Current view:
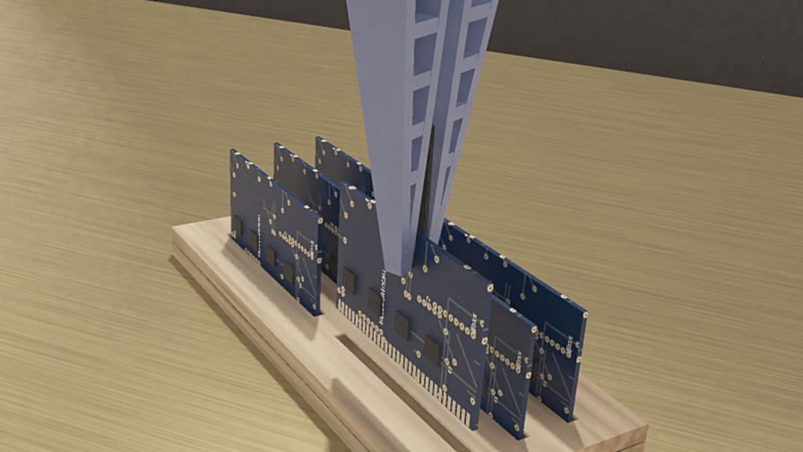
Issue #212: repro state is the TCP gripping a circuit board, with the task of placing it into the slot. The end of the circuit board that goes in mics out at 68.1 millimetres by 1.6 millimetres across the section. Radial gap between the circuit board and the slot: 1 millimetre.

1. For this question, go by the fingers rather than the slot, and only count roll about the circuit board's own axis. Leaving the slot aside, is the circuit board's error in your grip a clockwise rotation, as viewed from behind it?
Yes
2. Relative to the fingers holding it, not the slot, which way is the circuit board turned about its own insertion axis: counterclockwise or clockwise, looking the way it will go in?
Clockwise
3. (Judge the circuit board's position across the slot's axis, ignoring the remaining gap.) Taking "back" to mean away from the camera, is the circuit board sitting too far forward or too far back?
too far forward
